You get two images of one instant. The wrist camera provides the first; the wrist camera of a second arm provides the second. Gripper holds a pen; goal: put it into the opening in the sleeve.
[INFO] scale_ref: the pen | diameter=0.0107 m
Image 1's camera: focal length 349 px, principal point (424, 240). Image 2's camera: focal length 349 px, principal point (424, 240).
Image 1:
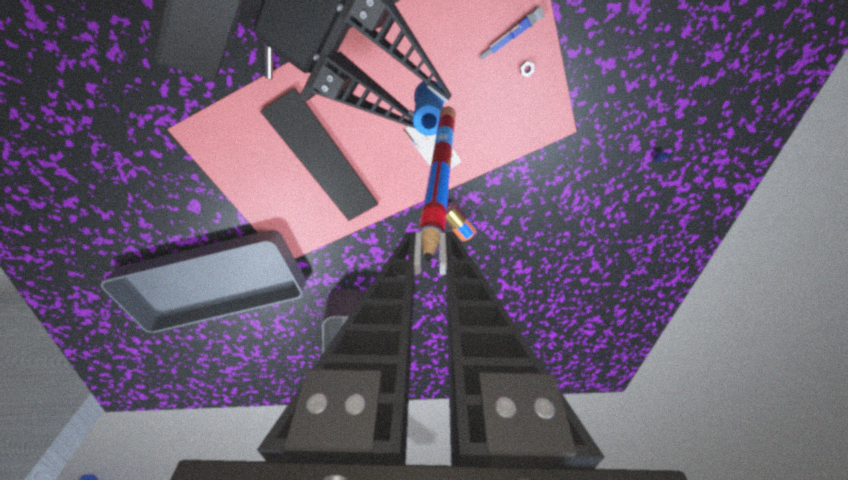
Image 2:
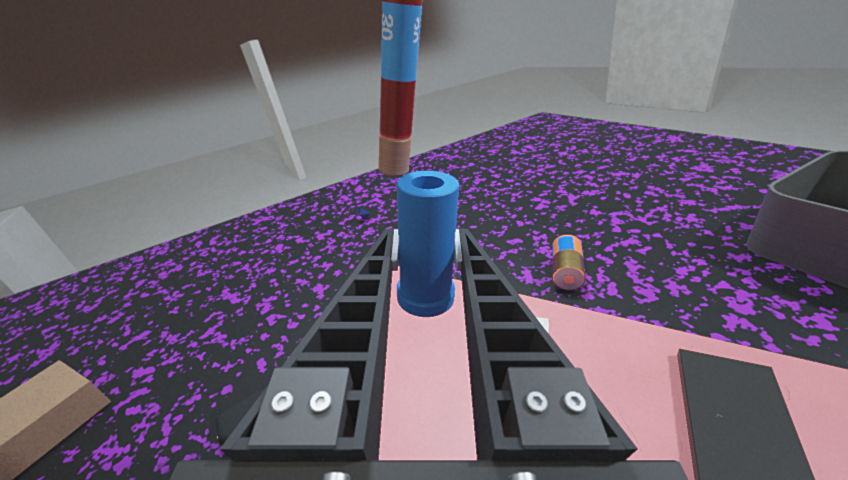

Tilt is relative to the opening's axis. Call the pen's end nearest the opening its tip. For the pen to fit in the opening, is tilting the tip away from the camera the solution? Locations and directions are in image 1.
Yes

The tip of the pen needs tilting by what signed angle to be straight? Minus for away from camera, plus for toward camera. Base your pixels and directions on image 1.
-2°

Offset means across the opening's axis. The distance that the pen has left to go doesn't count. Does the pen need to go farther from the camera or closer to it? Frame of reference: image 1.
Farther from the camera, by 5.0 mm.

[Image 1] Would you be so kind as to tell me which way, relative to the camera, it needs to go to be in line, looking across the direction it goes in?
Away from the camera

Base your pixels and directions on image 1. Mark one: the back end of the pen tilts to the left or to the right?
left

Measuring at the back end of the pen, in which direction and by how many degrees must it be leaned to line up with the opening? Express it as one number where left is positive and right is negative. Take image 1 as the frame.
-5°

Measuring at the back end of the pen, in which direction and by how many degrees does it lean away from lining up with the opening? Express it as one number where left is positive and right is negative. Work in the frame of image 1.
+5°

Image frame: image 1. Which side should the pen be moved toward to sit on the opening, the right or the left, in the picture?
left

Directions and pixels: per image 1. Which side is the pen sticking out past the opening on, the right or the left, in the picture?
right
